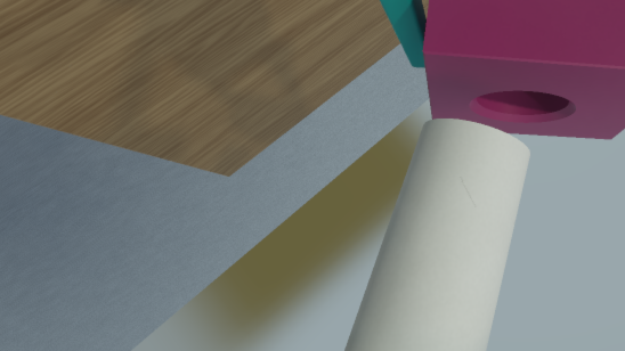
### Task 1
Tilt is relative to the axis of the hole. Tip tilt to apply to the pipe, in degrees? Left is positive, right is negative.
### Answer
+11°
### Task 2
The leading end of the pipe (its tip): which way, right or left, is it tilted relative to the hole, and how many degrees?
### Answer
Right, 11°
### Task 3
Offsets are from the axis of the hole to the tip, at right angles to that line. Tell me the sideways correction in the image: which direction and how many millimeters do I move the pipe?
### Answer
Right, 11.3 mm
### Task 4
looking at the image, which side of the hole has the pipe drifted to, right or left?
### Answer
left
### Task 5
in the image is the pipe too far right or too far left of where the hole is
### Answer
too far left
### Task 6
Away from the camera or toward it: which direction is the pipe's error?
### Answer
Toward the camera.
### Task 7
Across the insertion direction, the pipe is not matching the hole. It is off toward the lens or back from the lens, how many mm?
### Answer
Toward the lens, 18.9 mm.
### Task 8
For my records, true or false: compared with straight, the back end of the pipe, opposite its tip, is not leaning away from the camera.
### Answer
True
